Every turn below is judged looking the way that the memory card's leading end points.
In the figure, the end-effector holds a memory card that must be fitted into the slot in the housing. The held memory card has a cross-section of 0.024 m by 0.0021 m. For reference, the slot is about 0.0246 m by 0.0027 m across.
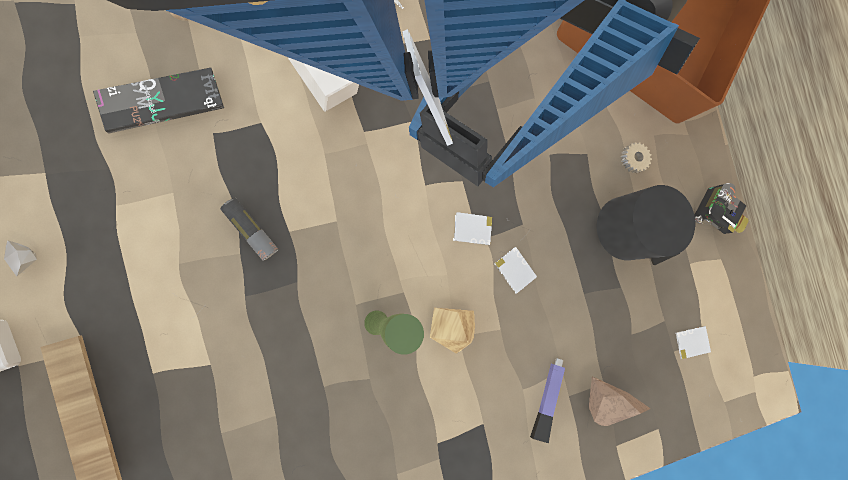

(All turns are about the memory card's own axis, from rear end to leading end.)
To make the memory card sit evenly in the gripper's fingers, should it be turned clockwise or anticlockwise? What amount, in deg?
Clockwise, 10°
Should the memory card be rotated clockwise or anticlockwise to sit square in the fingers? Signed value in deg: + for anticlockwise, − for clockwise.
-10
